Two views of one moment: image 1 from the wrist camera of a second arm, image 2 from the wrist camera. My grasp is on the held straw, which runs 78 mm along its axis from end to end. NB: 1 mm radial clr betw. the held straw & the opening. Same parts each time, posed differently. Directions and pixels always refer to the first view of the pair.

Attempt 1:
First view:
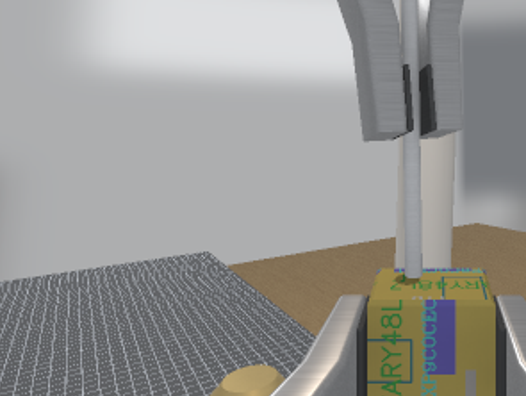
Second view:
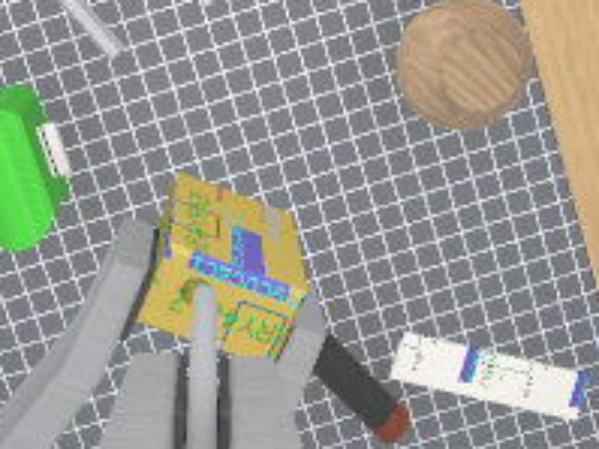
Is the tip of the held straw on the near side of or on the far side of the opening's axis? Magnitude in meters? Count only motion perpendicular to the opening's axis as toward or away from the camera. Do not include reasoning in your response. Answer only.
Far side, 0.0004 m
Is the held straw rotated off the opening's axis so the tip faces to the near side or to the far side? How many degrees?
Near side, 3.4 degrees
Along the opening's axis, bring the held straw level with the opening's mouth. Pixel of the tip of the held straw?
(413, 278)

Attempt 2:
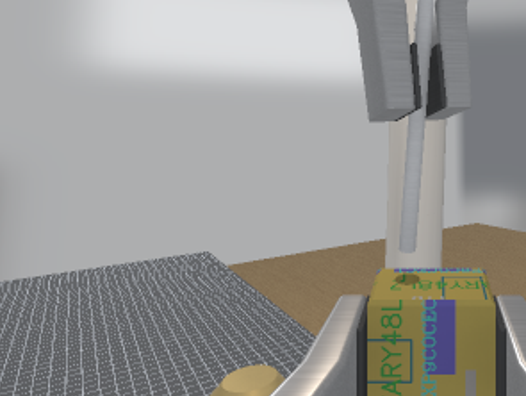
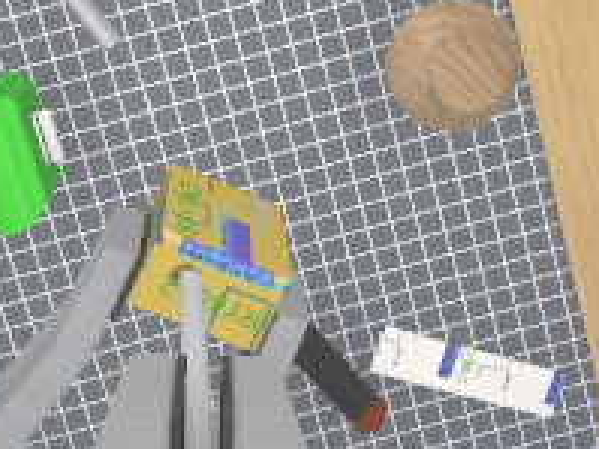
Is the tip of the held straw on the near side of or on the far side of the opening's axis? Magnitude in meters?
Far side, 0.0040 m
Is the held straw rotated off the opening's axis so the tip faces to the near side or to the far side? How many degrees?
0.0 degrees
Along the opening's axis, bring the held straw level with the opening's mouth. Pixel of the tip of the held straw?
(407, 272)

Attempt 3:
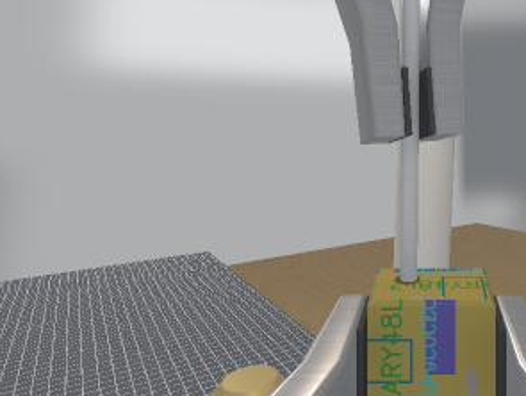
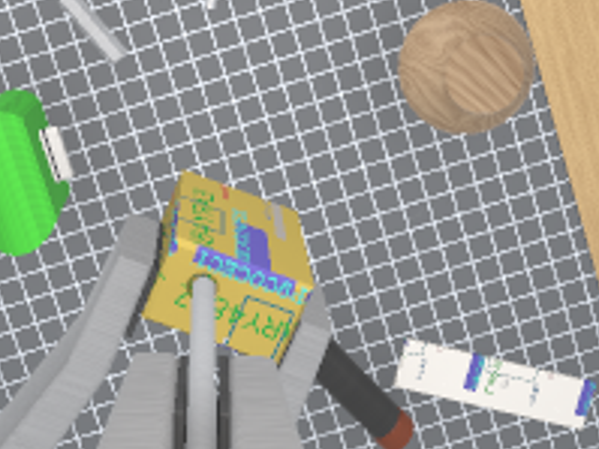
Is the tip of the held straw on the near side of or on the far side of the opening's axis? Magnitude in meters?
Far side, 0.0002 m
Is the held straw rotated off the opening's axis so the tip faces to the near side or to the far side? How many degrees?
Far side, 0.3 degrees
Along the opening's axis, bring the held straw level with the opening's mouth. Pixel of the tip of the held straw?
(408, 278)

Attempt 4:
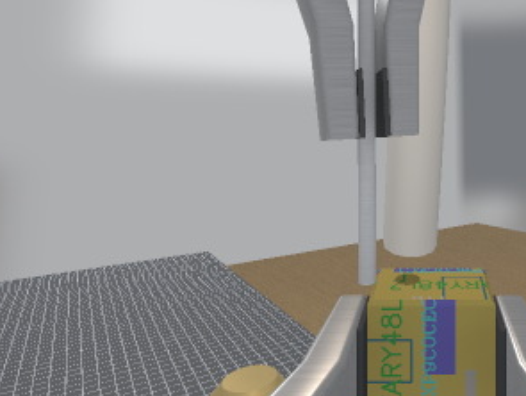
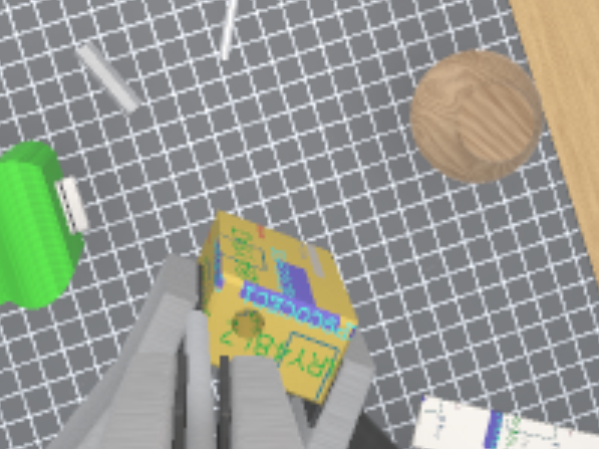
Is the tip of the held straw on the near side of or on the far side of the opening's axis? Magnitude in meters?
Near side, 0.0021 m
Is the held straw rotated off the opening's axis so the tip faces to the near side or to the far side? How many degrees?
Near side, 6.1 degrees
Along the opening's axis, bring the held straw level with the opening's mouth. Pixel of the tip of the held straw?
(367, 284)

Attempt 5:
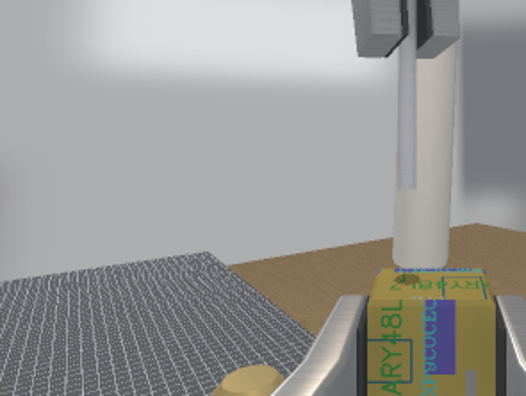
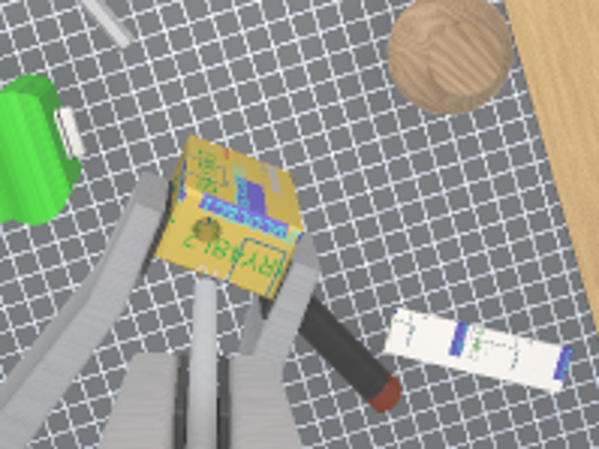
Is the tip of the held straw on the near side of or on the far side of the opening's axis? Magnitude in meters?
0.0000 m
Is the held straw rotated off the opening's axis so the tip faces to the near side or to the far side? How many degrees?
0.0 degrees
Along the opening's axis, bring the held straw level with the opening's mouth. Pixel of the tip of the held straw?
(407, 279)
